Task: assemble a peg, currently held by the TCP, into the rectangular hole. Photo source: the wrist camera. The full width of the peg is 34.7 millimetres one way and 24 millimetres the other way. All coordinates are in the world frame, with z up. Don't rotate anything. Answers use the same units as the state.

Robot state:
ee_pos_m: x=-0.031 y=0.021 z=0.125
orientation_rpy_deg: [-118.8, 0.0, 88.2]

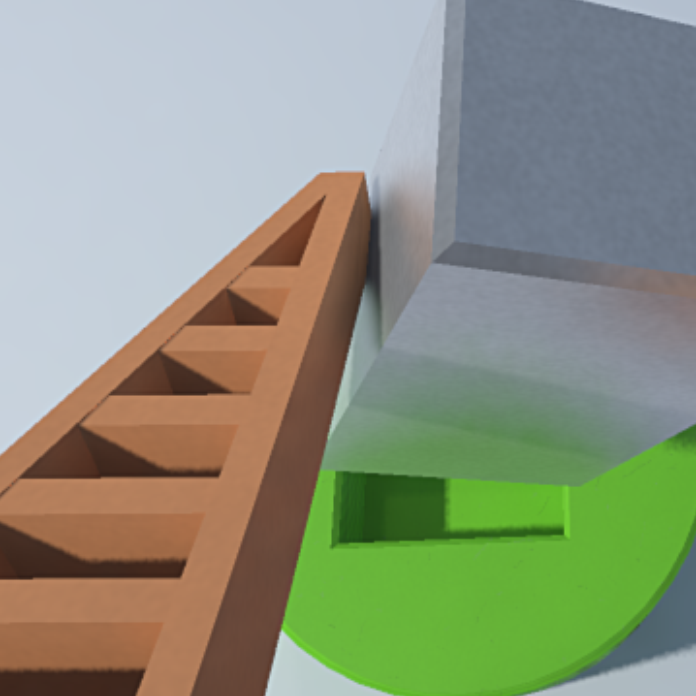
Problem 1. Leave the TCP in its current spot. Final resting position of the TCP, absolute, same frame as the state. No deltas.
x=-0.031 y=0.021 z=0.125

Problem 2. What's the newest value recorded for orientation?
[-118.8, 0.0, 88.2]
